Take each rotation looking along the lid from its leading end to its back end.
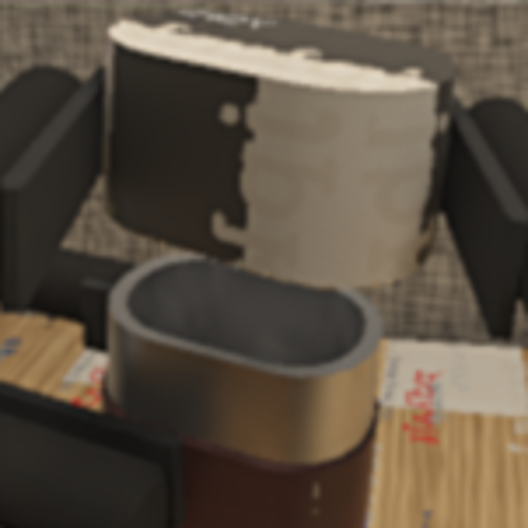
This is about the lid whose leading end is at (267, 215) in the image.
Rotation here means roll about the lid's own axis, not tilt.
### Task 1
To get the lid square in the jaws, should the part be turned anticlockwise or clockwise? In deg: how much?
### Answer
Clockwise, 25.2 degrees
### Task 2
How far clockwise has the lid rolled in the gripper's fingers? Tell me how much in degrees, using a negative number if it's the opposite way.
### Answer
-25.2
